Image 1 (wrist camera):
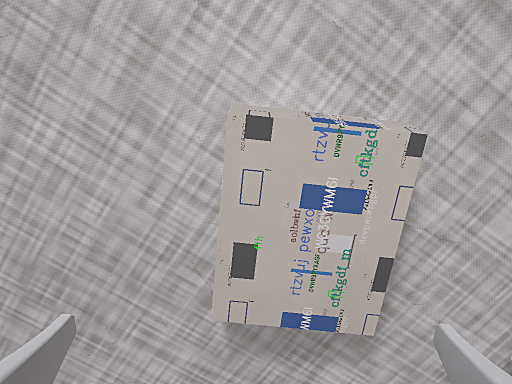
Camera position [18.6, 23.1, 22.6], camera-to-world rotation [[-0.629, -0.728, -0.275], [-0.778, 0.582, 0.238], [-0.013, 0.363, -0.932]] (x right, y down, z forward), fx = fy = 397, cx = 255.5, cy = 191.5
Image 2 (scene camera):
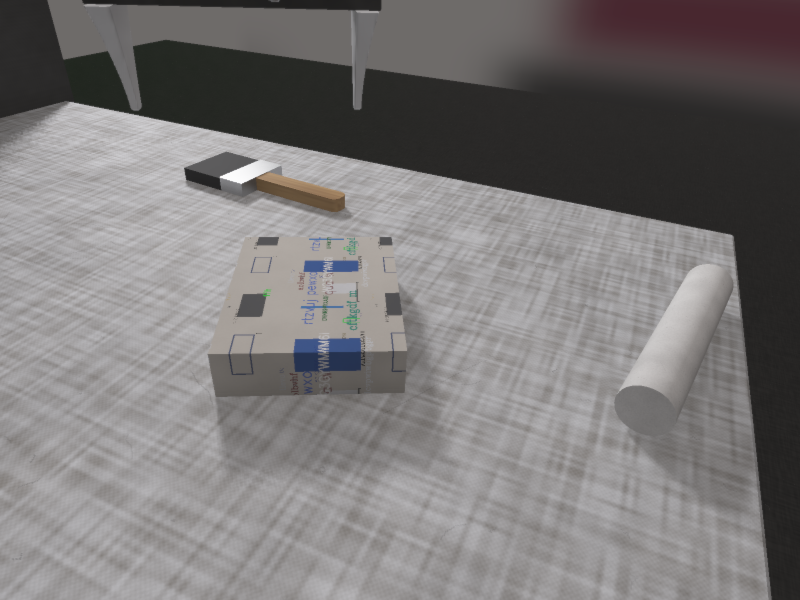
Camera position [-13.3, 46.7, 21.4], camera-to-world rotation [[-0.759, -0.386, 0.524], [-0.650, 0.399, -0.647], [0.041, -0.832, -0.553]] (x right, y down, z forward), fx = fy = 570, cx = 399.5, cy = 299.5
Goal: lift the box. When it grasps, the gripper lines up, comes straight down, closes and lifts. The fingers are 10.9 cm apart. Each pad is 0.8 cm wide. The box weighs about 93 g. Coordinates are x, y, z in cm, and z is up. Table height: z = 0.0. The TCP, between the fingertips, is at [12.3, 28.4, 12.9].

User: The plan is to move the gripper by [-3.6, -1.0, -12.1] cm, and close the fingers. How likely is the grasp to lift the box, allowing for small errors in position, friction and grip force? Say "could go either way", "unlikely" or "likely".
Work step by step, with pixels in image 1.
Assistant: Open fingertips: [217, 218] and [397, 223]
Their height above the table: 0.7 cm
Way in: clear.
The fingers overlap it by 2.2 cm from their tips.
Width at the pads: 10.1 cm
Once gripped, the pads press on it about 5° from head-on.
Weight: about 93 g
Center of mass: [305, 224], 0.1 cm horizontally from the middle of where it's gripped
The pads can hold that.
Answer: likely
